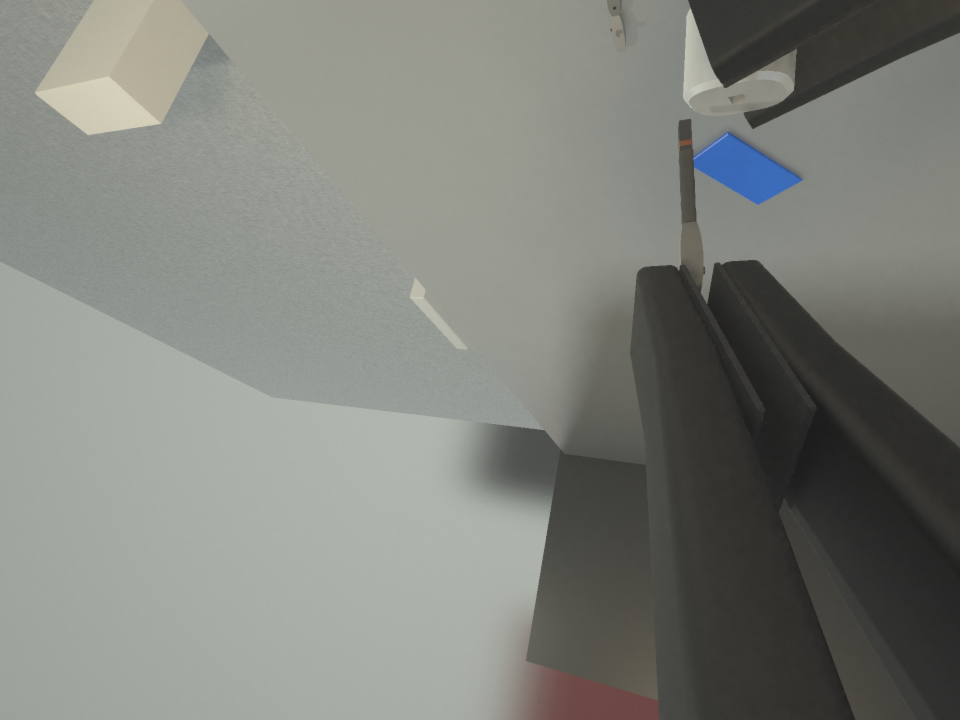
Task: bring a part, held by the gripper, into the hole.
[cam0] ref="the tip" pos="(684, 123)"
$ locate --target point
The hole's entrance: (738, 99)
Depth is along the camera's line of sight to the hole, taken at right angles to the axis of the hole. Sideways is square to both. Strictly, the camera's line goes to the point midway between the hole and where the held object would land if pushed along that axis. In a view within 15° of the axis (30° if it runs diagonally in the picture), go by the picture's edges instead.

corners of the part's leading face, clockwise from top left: (678, 120), (691, 118), (689, 126), (677, 128)
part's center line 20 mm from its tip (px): (688, 220)
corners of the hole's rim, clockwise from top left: (727, 97), (743, 94), (748, 101), (732, 104)
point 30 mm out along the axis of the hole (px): (729, 257)
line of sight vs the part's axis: 66 degrees
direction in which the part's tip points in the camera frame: [-0.03, -1.00, 0.05]
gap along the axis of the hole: 2.3 mm
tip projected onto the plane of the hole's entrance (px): (684, 111)
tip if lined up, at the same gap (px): (737, 112)

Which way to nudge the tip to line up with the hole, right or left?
right

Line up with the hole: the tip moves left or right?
right

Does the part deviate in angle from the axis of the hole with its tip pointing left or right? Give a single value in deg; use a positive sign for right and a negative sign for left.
-5

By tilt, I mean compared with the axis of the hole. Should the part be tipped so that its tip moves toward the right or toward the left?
Its tip should move toward the right.

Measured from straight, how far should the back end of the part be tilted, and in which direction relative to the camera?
6°, away from the camera

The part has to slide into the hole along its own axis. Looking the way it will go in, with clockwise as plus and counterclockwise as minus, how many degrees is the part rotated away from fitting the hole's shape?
+20°

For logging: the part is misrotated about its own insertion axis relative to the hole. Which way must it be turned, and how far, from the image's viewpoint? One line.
counterclockwise 20 degrees

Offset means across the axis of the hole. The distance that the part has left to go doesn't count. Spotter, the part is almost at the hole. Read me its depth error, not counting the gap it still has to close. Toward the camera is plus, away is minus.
-3.5 mm

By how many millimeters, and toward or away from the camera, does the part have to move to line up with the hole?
3.5 mm toward the camera.
